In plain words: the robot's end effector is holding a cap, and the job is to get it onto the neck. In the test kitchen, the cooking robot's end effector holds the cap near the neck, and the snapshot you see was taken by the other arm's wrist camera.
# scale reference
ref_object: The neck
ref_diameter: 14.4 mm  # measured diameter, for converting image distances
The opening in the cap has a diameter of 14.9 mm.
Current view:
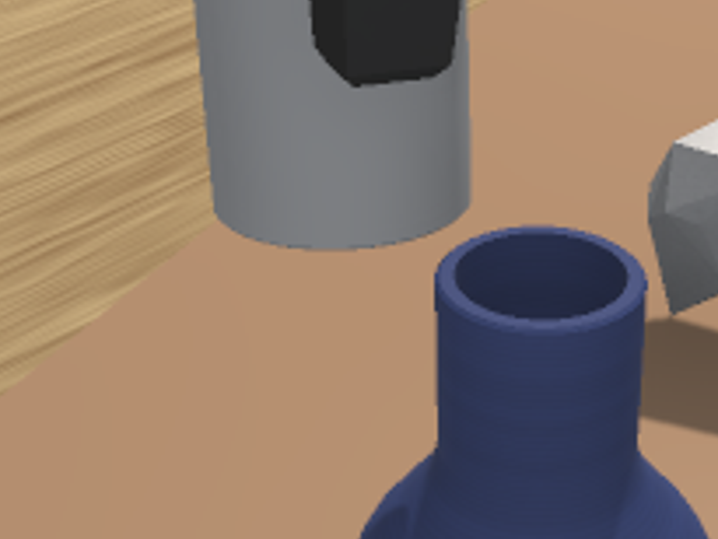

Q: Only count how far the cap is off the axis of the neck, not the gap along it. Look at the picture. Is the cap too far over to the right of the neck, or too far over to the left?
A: left
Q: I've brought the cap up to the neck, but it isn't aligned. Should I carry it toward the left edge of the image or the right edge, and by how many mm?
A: The right edge, 13.5 mm
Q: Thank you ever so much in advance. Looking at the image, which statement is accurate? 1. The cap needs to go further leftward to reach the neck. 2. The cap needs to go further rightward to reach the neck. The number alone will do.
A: 2
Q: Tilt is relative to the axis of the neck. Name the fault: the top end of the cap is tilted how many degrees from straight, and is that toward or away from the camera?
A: 6.4 degrees away from the camera
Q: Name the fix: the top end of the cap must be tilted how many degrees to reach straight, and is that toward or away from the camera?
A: 6.4 degrees toward the camera
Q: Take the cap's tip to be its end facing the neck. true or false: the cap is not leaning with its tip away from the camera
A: true
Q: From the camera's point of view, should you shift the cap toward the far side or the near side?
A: The near side
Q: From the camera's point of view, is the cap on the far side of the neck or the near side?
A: The far side
